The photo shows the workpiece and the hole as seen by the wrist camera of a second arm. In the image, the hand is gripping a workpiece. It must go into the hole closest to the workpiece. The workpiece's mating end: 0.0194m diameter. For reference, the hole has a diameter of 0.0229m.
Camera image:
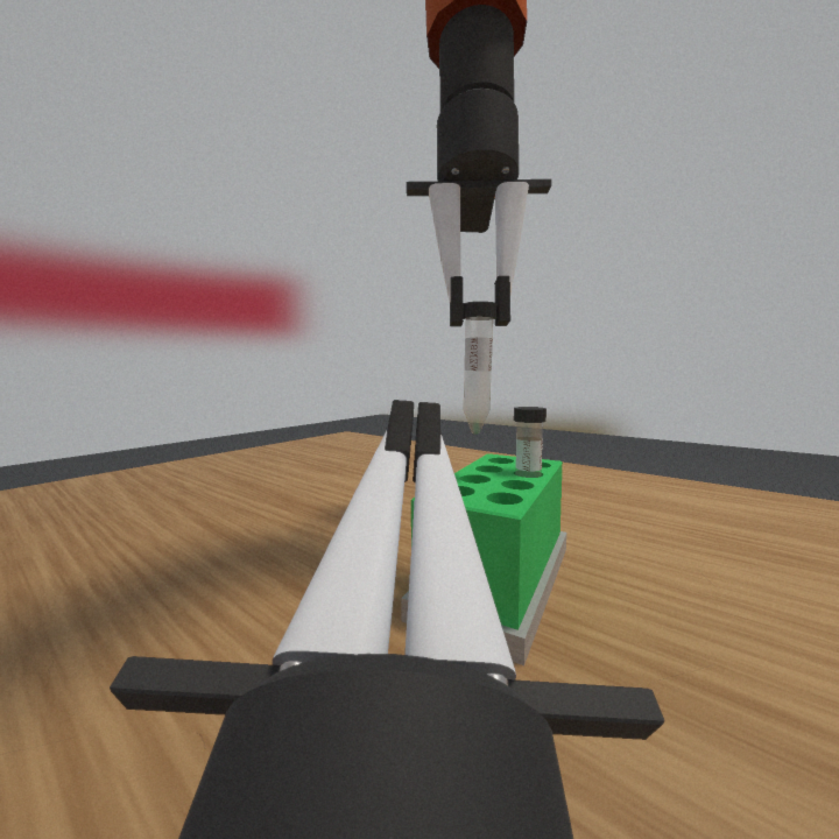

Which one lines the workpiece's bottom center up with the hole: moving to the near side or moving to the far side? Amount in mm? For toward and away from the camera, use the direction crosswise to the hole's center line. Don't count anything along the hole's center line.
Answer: Unclear from this view: somewhere between 5.0 mm to the near side and 8.0 mm to the far side. A closer look or another angle would help.
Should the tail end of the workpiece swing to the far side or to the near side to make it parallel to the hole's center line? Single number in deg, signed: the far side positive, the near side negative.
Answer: 0
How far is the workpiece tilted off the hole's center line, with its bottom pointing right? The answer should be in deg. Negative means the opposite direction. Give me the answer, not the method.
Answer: -1
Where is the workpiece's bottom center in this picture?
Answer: (475, 433)
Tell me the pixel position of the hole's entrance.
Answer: (475, 478)
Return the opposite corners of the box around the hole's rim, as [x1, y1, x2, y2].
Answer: [459, 474, 490, 483]
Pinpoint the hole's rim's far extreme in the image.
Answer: (475, 474)
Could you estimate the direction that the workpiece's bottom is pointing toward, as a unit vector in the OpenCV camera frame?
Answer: [-0.02, 0.99, 0.12]
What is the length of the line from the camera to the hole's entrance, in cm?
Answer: 29.1 cm
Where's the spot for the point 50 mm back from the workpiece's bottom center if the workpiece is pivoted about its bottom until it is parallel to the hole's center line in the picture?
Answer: (476, 365)
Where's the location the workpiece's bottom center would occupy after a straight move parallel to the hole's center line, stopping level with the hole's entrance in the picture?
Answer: (475, 479)
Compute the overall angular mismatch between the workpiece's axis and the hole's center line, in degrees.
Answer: 1°
